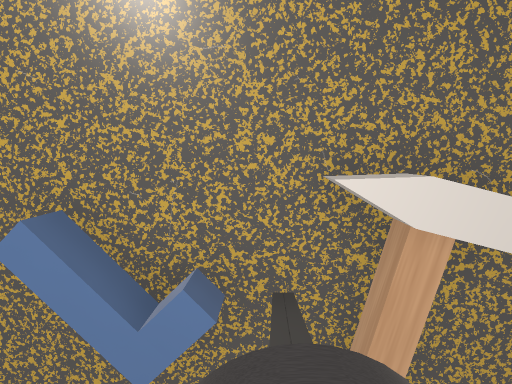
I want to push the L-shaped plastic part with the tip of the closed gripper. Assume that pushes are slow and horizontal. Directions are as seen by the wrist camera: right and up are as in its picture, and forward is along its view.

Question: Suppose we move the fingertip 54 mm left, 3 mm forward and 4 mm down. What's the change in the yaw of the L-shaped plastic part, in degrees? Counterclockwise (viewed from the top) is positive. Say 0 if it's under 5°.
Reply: 0

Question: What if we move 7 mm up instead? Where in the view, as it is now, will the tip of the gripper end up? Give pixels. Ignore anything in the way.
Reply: (282, 285)
